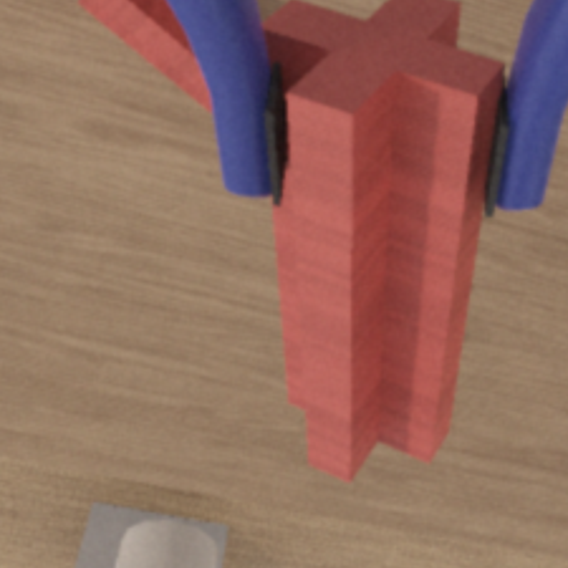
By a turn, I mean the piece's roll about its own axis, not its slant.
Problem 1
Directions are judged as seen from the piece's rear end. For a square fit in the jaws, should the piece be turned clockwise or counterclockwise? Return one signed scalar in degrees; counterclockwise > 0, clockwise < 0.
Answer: +26
